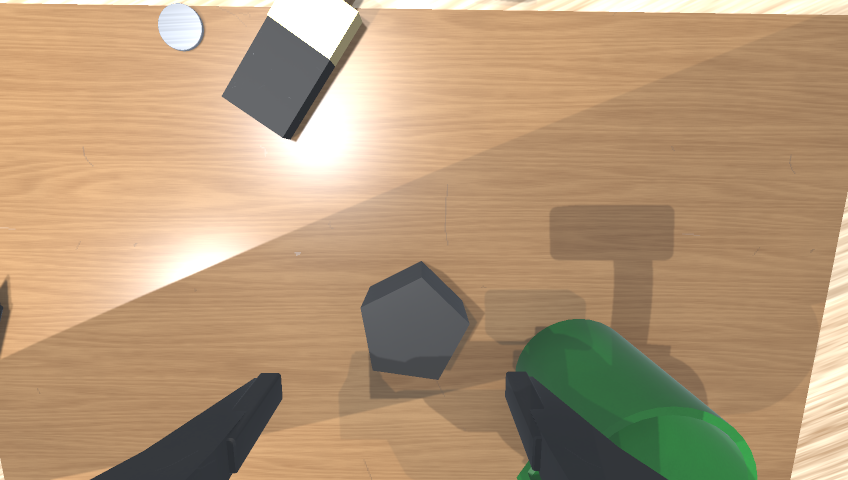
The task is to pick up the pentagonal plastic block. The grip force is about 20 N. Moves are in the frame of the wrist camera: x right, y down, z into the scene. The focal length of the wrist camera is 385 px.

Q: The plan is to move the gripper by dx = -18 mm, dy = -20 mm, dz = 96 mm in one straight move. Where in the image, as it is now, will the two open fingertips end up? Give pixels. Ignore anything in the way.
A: (310, 292) and (441, 291)

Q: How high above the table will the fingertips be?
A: -10 mm

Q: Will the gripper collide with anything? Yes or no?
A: Yes

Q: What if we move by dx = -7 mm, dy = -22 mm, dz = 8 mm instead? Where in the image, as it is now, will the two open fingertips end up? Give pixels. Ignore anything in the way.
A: (272, 318) and (482, 316)

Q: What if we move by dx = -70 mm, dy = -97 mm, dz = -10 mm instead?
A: (55, 100) and (297, 100)

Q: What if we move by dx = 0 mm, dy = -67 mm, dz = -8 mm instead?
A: (273, 195) and (510, 194)

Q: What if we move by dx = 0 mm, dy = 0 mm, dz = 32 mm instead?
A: (309, 359) and (489, 358)

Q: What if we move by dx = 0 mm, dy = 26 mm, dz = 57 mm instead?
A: (323, 395) and (481, 394)

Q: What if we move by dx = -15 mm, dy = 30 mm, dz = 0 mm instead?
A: (238, 469) and (461, 468)

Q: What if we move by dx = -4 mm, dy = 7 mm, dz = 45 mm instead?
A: (309, 364) and (477, 363)
